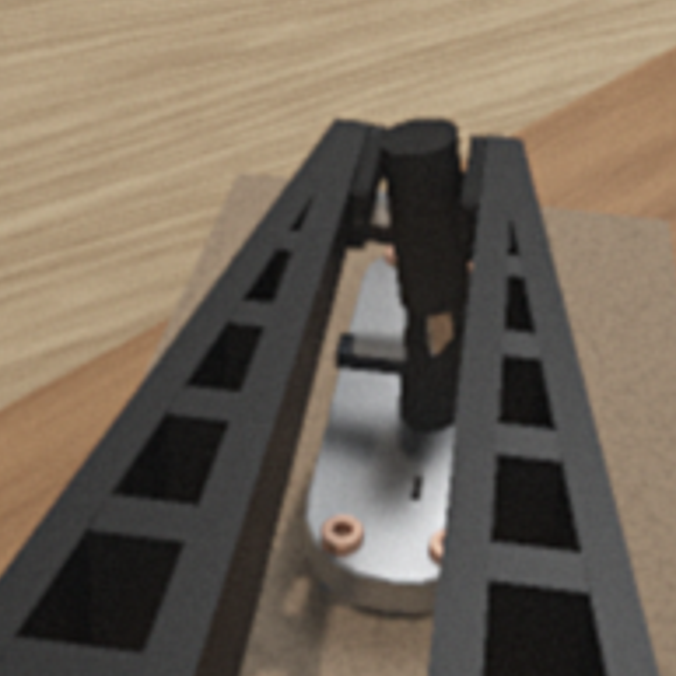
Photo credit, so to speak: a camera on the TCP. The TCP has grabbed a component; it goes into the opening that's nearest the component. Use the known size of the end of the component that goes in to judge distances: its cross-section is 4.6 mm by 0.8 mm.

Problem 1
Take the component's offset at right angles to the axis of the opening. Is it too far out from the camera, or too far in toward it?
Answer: Too far in toward the camera, 4.5 mm.
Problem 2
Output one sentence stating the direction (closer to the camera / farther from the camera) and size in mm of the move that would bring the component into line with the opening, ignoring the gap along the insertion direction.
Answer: Move it 4.5 mm farther from the camera.
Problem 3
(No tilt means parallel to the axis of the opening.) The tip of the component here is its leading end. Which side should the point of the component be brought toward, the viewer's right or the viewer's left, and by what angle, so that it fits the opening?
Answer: The viewer's left, 10°
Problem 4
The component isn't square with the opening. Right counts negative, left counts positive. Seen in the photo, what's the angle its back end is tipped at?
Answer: 10°
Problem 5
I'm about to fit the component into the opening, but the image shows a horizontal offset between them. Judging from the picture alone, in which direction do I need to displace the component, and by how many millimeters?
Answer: Left, 1.3 mm.
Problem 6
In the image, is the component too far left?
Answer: No
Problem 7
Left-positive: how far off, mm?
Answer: -1.3 mm
